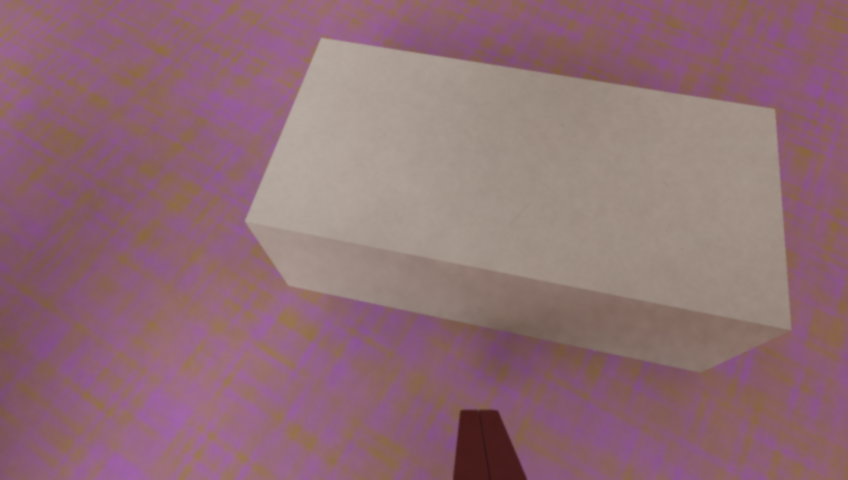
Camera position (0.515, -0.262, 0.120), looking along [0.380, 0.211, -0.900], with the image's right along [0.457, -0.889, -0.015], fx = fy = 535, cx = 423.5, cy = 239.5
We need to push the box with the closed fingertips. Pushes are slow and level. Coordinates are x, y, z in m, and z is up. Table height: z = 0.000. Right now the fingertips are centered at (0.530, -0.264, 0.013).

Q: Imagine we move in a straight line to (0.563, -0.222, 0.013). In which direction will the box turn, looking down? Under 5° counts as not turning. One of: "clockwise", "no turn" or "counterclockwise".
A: clockwise

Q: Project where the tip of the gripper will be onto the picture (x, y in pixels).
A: (370, 203)

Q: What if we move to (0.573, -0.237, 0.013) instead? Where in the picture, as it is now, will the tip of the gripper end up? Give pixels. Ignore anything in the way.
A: (448, 197)
